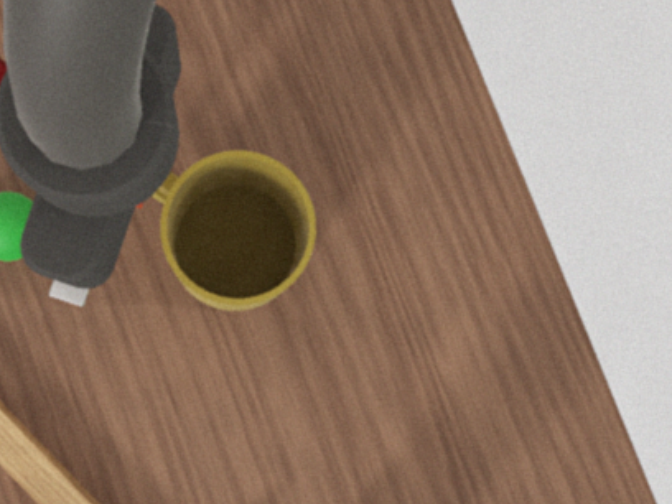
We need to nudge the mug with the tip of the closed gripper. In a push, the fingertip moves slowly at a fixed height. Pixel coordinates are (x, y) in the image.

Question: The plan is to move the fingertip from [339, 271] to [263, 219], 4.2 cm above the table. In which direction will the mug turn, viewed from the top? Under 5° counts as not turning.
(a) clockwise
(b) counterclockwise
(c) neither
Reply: b
